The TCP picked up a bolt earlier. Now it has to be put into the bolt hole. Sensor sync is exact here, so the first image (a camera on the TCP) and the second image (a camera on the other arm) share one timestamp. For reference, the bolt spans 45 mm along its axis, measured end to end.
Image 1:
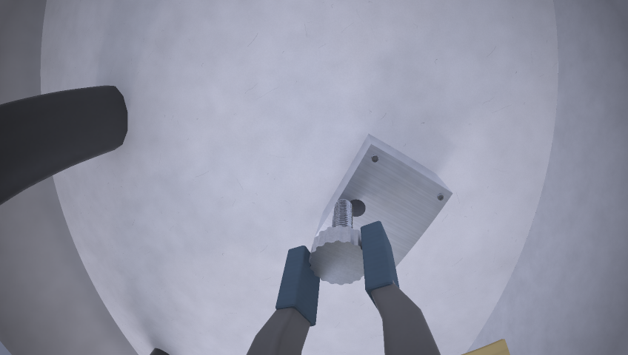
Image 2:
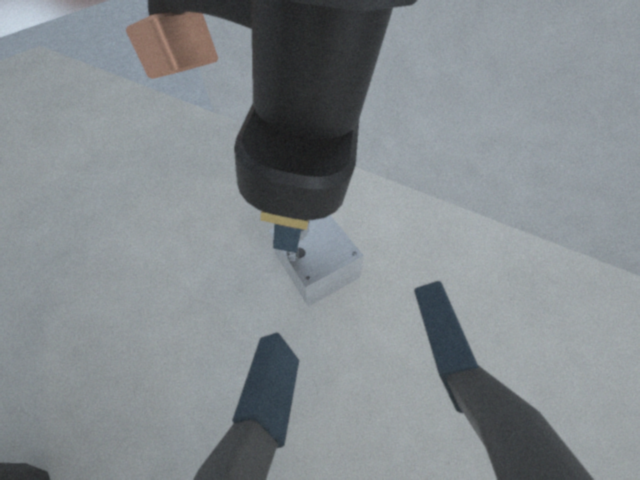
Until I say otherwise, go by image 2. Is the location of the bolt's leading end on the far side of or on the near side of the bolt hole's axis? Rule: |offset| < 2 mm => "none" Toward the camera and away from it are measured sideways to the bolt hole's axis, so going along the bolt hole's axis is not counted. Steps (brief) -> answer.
Image 2: tip at (292, 256), bolt hole at (299, 253)
Image 1: tip at (343, 206), bolt hole at (356, 208)
Let g be the gap along the axis, d the offset away from image 2's camera, and s the offset to the right in image 2
s ≈ -5.9 mm
In image 2 it looks -1.6 mm out along the axis: 0.56 g + 0.83 d + 0.02 s = -1.6
In image 1 it looks -0.5 mm out along the axis: 0.43 g - 0.61 d + 0.67 s = -0.5
Solving: g = 2.8 mm, d = -3.7 mm
Answer: Near side
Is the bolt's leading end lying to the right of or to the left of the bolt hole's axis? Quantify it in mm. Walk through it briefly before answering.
Tip at (292, 256), bolt hole at (299, 253)
Gap along the axis ≈ 2.9 mm
Pushed straight in, it lands at (292, 258)
Its miss has a component of 7.4 px left
Scale that way ≈ 1.25 px/mm
Offset = 7.4 / 1.25 = 5.9 mm
Answer: Left, 5.9 mm
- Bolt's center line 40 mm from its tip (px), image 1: (340, 256)
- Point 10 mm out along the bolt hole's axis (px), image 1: (355, 216)
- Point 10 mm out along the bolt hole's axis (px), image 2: (298, 245)
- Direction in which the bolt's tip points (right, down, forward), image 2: [-0.07, 0.58, 0.81]
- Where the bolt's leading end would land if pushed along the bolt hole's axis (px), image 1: (343, 204)
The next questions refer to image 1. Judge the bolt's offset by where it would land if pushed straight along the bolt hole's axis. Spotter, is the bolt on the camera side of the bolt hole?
Yes
